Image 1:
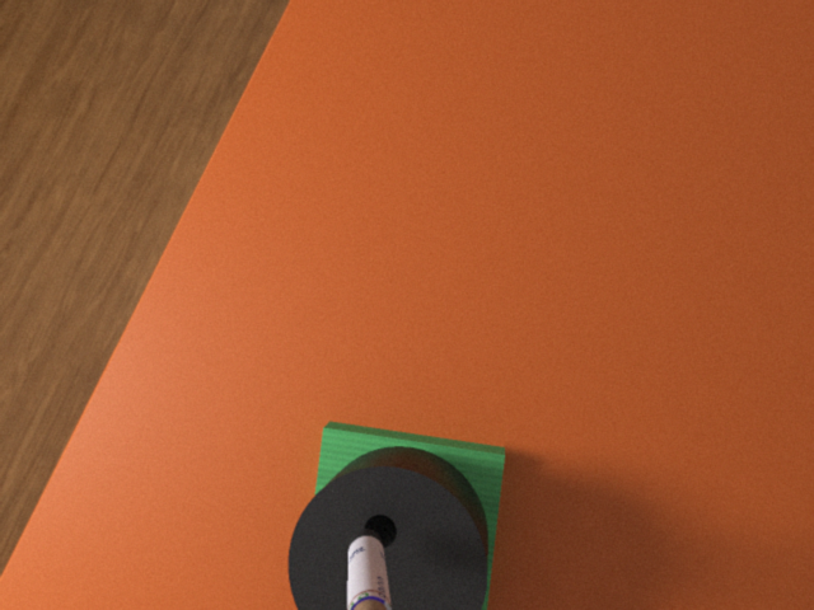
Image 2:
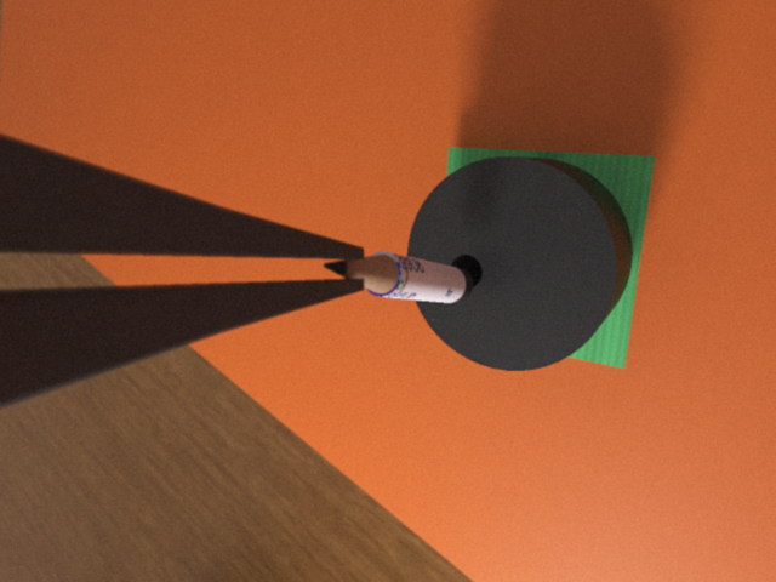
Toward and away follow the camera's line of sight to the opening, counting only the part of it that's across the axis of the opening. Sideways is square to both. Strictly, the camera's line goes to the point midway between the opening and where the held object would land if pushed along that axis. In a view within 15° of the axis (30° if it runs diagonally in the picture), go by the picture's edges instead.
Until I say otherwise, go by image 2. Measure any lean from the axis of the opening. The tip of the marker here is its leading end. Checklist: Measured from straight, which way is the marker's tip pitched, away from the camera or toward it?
The tip is pitched 6° away from the camera.
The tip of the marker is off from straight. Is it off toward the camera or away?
away
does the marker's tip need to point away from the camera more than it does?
no
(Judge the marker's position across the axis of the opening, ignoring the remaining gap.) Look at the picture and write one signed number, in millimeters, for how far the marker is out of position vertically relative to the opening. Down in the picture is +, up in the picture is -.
+3.8 mm
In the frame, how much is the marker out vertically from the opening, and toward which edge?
3.8 mm, toward the bottom edge
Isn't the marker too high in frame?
No
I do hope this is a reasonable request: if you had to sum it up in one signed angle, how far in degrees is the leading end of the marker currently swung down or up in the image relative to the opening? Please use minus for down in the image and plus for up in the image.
-12°
